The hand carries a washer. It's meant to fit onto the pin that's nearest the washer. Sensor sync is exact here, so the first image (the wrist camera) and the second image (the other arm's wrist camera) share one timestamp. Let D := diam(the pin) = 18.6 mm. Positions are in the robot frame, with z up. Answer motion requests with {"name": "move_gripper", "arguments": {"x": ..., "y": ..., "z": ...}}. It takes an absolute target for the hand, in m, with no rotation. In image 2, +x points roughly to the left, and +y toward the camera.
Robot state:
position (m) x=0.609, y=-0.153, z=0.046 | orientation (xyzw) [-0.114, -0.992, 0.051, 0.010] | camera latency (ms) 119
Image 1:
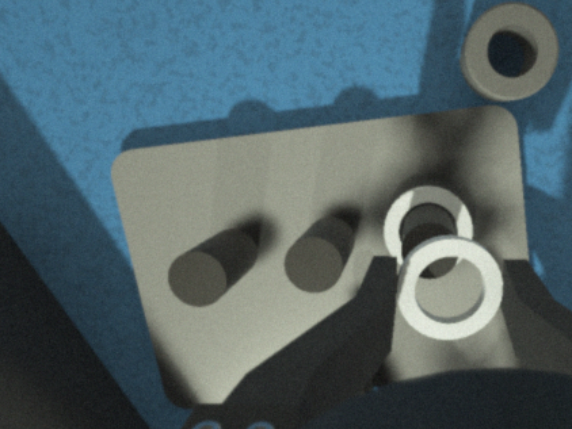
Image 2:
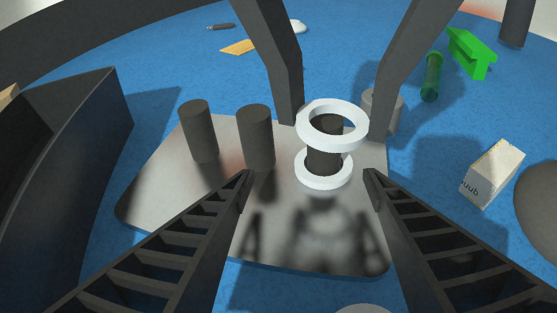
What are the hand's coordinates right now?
x=0.609, y=-0.153, z=0.046
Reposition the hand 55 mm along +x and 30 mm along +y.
{"name": "move_gripper", "arguments": {"x": 0.664, "y": -0.123, "z": 0.046}}
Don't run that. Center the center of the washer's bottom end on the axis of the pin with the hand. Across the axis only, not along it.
{"name": "move_gripper", "arguments": {"x": 0.612, "y": -0.164, "z": 0.046}}
